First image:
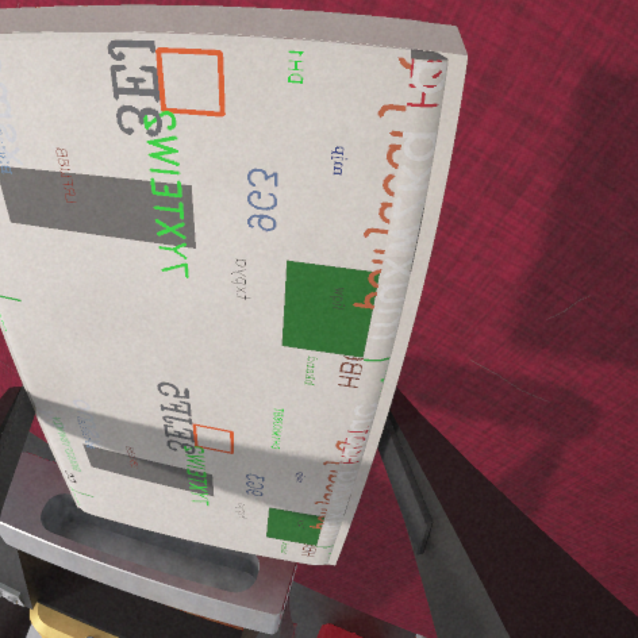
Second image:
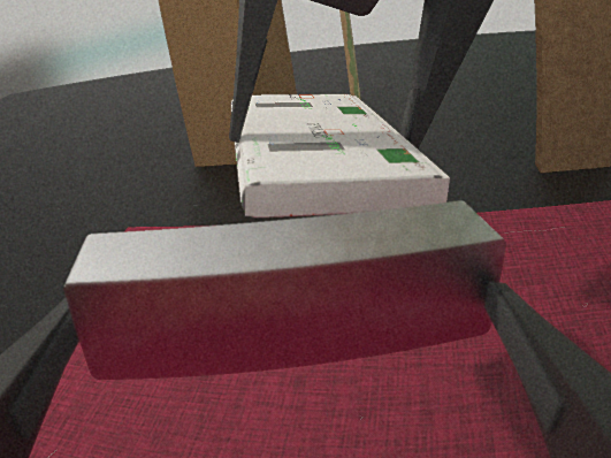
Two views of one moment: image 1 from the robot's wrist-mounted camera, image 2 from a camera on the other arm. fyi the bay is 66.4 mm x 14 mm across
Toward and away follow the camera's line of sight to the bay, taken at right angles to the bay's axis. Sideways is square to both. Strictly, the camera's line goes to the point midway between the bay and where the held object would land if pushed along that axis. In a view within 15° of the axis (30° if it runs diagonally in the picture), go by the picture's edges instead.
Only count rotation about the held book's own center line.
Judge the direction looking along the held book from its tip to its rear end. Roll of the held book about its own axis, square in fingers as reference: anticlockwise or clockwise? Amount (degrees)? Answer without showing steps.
17.1° anticlockwise

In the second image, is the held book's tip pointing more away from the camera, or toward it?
toward

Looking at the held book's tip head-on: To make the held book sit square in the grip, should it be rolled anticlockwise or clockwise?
clockwise
